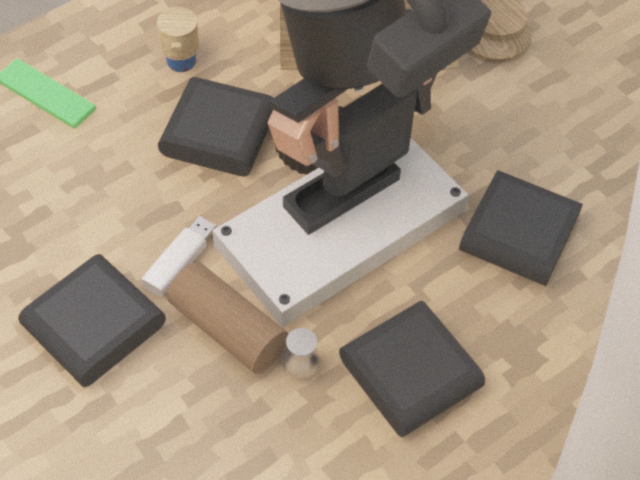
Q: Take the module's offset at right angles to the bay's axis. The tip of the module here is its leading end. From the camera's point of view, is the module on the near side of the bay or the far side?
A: The far side.

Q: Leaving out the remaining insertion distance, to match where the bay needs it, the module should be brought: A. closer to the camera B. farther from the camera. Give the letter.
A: A

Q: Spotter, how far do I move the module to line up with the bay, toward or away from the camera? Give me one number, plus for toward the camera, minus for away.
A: +12 mm

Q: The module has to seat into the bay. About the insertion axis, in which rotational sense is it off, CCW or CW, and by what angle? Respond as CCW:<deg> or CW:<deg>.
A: CCW:2

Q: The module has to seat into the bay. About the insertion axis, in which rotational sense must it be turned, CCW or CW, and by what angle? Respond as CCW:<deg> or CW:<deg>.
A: CW:2

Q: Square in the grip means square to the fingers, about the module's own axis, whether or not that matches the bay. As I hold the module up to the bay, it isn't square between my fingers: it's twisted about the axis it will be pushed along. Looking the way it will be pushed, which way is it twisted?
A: Clockwise

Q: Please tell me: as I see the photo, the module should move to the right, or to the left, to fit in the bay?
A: To the left
